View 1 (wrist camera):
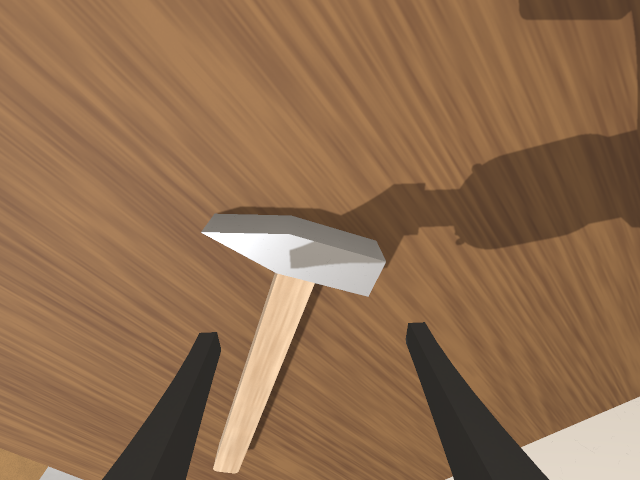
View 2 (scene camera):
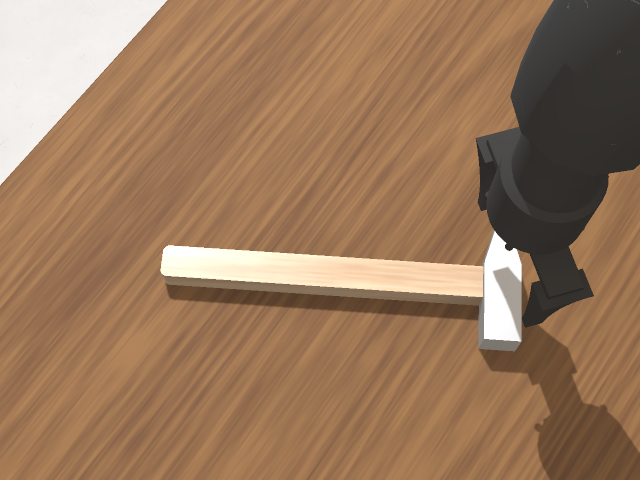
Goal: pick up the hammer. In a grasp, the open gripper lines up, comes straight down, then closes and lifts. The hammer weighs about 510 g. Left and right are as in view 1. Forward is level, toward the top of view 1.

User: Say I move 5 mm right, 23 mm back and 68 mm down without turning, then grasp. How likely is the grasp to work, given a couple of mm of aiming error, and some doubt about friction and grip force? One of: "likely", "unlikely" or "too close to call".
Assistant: too close to call

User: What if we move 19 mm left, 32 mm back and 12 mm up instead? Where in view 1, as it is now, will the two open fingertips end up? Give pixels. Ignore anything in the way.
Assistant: (179, 417) and (363, 406)

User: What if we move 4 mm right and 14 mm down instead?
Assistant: (236, 316) and (405, 308)
